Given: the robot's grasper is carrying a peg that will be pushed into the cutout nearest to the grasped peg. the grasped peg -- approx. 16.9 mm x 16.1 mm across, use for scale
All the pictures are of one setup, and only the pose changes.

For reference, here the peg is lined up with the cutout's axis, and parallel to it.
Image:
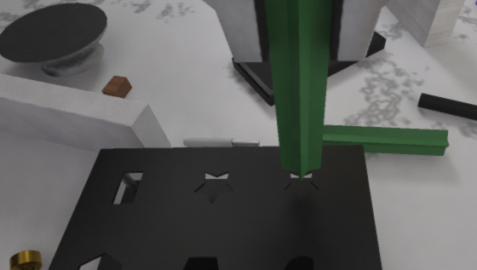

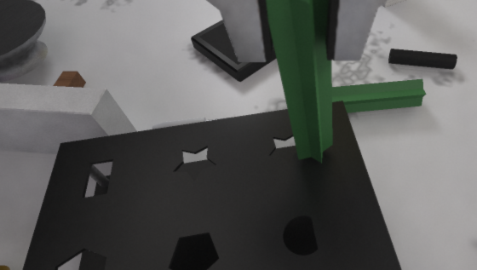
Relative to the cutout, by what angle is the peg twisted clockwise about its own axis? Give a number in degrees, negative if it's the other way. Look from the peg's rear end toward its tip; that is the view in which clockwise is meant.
-14

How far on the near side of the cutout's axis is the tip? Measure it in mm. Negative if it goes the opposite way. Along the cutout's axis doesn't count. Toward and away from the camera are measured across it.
3

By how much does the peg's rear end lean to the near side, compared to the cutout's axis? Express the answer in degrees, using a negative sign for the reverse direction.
6

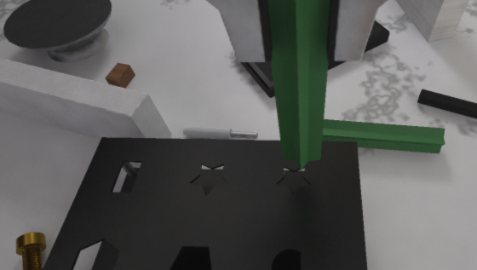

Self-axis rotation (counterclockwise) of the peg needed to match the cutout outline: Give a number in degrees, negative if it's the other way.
2

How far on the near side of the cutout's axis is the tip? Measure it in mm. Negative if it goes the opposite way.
-2

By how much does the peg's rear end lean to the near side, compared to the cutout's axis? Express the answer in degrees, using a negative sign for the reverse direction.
2

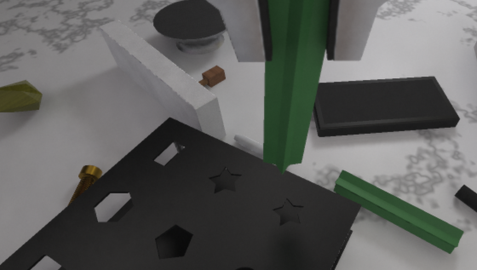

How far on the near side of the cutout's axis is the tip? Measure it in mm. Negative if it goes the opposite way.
-4

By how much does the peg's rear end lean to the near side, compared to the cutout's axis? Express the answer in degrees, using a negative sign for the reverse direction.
6

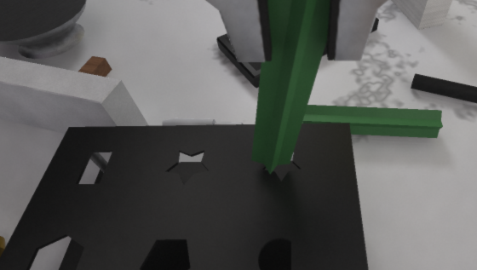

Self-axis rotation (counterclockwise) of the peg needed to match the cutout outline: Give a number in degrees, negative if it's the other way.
0

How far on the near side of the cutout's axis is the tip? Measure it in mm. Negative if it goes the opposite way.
-1

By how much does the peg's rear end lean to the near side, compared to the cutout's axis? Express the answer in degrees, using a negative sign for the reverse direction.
4

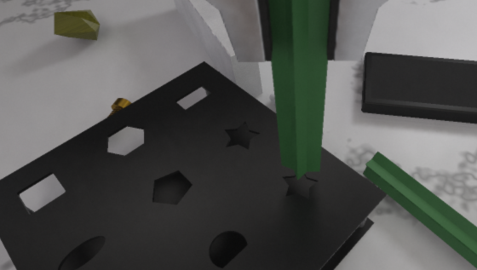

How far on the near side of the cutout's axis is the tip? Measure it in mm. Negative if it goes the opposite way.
-2

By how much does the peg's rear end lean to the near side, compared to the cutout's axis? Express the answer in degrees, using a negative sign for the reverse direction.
0

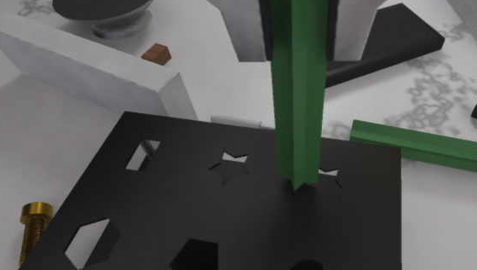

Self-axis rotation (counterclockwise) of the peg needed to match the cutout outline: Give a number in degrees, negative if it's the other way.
3

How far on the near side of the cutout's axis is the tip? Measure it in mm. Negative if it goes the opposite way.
-1

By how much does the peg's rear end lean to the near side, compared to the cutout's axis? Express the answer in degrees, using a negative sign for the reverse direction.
-6
